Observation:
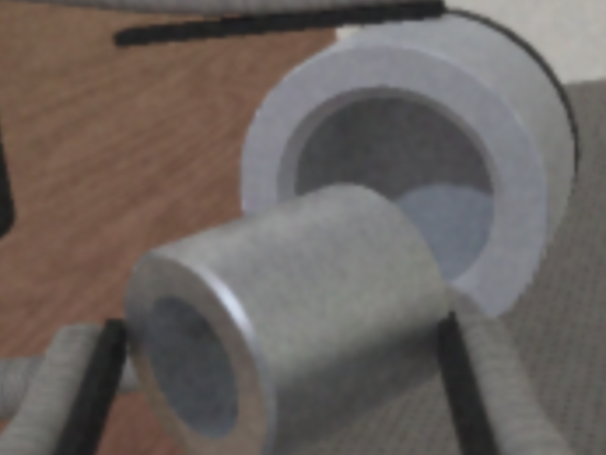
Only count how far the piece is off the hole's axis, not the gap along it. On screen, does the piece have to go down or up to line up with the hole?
Up
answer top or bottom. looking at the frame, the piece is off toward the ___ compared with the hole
bottom
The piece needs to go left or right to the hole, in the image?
Left
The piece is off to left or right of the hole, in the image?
Right
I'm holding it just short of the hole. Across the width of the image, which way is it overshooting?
To the right.
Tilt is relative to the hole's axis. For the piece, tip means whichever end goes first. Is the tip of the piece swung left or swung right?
It's swung right.
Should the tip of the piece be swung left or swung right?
It should be swung left.
